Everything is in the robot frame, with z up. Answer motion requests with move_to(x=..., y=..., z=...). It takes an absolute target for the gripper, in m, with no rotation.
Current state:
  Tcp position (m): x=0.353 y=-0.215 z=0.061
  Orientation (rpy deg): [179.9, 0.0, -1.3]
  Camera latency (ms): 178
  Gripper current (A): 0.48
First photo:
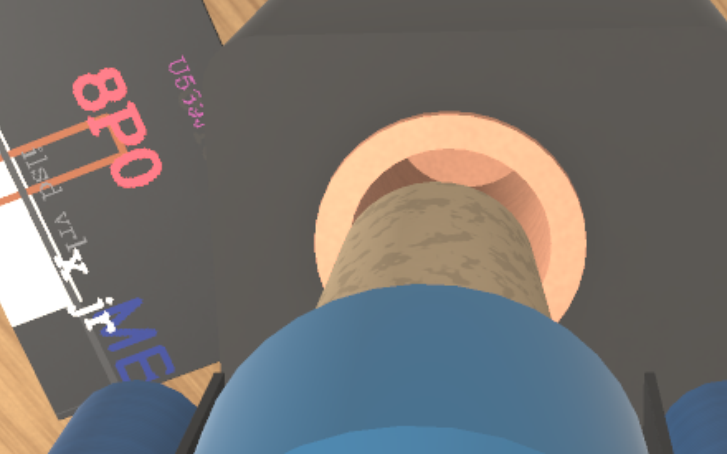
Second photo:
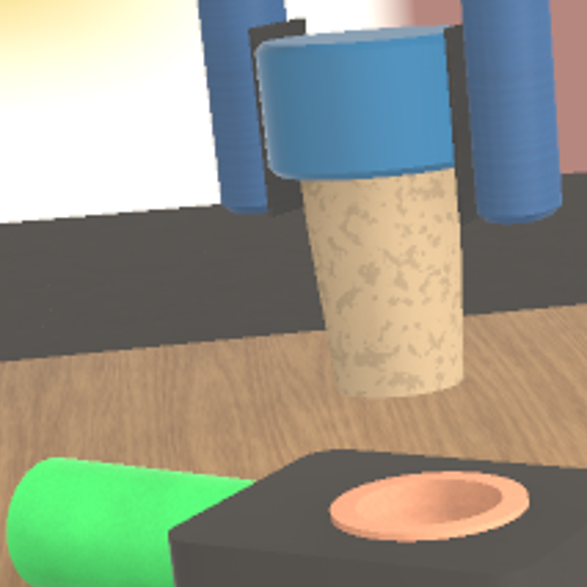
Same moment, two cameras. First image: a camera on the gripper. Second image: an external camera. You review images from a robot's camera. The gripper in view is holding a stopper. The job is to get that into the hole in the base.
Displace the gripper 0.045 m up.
move_to(x=0.353, y=-0.215, z=0.106)
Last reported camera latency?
178 ms
